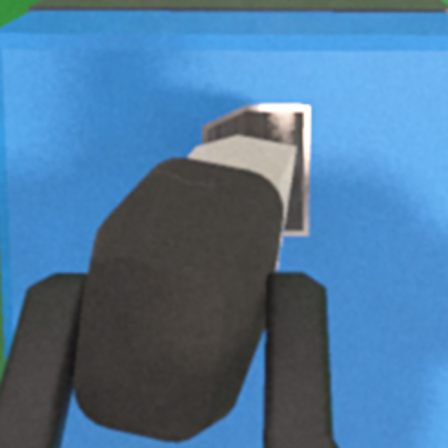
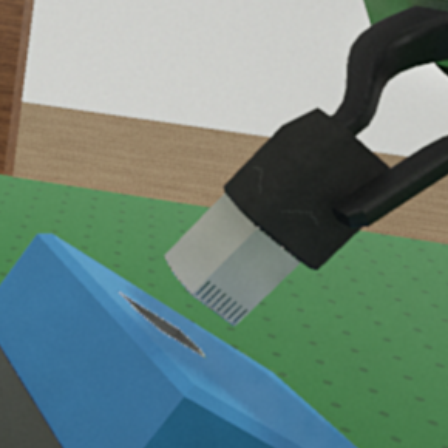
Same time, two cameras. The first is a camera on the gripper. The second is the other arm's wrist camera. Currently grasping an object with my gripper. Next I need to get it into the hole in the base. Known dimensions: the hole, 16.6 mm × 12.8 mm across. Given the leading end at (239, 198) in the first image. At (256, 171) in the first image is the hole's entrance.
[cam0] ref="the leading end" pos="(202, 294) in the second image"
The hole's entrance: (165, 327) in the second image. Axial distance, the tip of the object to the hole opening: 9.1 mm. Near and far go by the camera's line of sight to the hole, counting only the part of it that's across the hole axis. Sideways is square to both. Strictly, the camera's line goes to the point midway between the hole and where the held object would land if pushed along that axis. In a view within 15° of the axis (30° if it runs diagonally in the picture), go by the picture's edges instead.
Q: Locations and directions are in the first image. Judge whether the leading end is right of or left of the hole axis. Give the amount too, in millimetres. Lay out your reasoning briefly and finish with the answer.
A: Leading end at (239, 198), hole at (256, 171)
Gap along the axis ≈ 9.1 mm
Pushed straight in, it lands at (242, 175)
Its miss has a component of 13.5 px left
Scale that way ≈ 7.51 px/mm
Offset = 13.5 / 7.51 = 1.8 mm
So: 1.8 mm left
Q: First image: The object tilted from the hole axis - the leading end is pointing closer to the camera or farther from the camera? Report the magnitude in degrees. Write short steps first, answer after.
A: Leading end at (239, 198)
30 mm back along its center line: (172, 309)
If it were straight, that would be at (224, 305)
The difference has a component of 11.7 px farther from the camera
At about 10.12 px/mm, that's 11.7 / 10.12 = 1.2 mm
Its back end leans asin(1.2 / 30) = 2° that way, so its leading end points closer to the camera
So: 2 degrees closer
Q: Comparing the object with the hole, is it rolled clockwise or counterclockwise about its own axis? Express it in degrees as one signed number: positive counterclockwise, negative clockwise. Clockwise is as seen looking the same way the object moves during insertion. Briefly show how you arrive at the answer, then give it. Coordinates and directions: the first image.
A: Across its leading end, its midline runs from (191, 188) to (287, 207)
Matched to the hole, that would run from (191, 195) to (287, 200)
So it's rolled about 8° clockwise
So: -8
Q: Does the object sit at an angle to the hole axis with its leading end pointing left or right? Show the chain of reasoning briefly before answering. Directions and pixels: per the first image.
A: Leading end at (239, 198)
30 mm back along its center line: (172, 309)
If it were straight, that would be at (224, 305)
The difference has a component of 52.3 px left
At about 10.73 px/mm, that's 52.3 / 10.73 = 4.9 mm
Its back end leans asin(4.9 / 30) = 9° that way, so its leading end points right
So: Right
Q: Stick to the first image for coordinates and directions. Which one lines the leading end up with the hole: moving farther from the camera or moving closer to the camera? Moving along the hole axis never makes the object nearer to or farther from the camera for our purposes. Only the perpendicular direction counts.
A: Closer
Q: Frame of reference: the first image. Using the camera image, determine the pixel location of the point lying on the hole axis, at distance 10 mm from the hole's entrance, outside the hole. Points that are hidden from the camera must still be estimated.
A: (253, 196)
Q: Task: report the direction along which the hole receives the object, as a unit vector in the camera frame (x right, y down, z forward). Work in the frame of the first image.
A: [-0.03, -0.16, 0.99]
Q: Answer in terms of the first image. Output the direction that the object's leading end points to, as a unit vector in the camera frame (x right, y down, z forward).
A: [0.13, -0.18, 0.98]
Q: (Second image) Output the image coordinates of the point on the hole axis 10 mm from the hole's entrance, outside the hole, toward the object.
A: (198, 285)
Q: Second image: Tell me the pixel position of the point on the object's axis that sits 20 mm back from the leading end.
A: (281, 215)
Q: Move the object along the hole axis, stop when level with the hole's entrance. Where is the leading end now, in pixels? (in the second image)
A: (172, 333)
